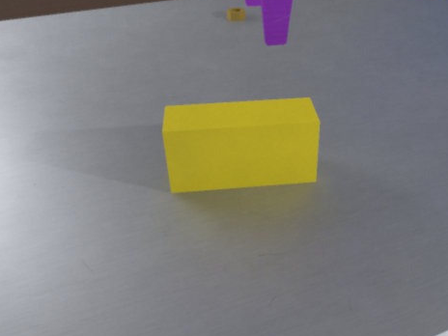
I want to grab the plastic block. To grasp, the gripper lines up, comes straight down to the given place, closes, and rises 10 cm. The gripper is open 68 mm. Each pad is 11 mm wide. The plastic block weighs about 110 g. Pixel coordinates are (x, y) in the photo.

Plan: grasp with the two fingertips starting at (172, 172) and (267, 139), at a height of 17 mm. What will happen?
A finger hits the plastic block on the way in.
